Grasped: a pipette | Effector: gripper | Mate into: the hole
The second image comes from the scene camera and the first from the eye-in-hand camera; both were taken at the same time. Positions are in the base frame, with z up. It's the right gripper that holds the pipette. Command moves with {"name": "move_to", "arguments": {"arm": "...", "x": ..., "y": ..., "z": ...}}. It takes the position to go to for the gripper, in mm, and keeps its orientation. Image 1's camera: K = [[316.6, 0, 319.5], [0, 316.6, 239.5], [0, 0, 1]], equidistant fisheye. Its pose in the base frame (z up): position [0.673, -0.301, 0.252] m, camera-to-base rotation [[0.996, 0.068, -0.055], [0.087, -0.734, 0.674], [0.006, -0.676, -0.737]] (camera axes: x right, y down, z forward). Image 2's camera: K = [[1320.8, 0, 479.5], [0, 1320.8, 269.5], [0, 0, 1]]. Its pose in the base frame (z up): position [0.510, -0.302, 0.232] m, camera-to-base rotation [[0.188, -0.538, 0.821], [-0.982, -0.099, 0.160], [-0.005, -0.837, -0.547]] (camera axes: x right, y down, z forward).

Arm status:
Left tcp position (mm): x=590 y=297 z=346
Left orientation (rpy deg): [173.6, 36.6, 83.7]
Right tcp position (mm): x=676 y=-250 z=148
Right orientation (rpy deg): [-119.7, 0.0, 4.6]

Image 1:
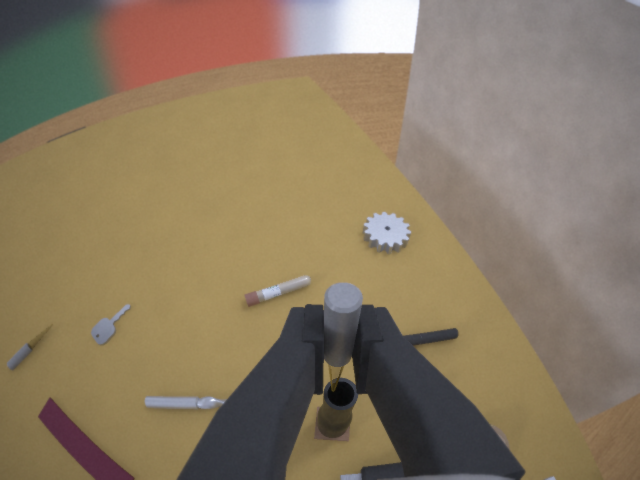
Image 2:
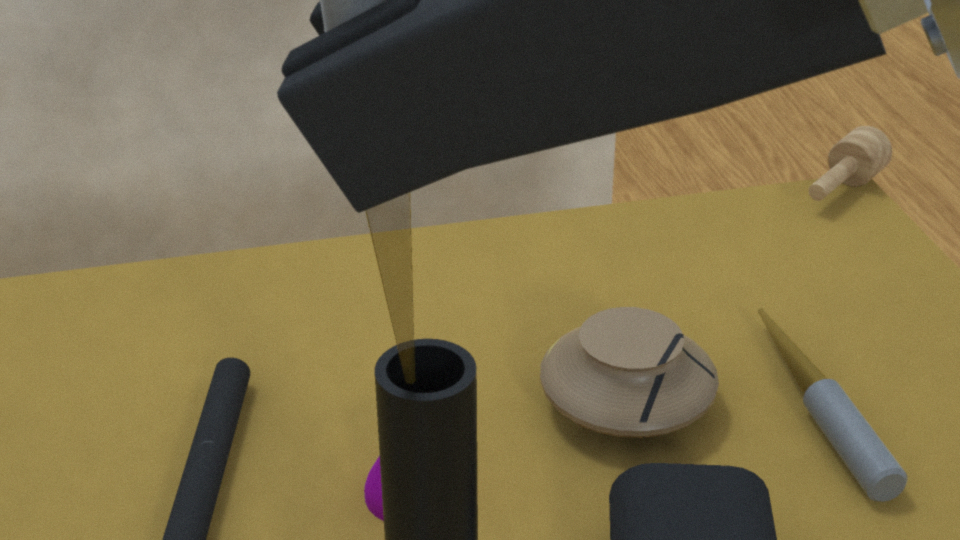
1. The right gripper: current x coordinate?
676
